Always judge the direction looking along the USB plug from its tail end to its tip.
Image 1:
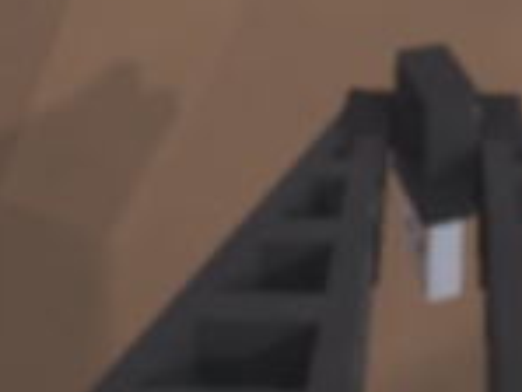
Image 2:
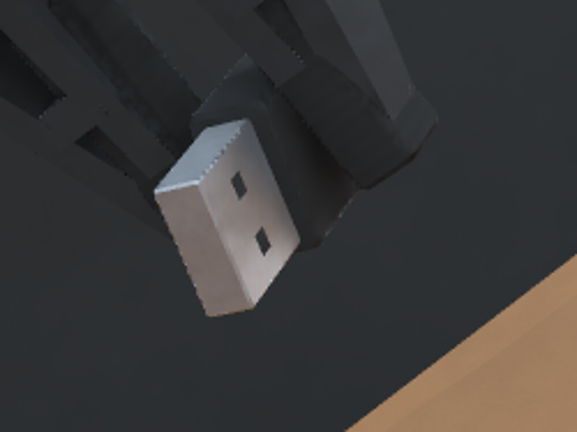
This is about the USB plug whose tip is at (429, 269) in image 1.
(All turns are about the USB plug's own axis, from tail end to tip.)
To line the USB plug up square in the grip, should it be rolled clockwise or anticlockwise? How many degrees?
Clockwise, 20°
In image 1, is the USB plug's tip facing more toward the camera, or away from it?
Away
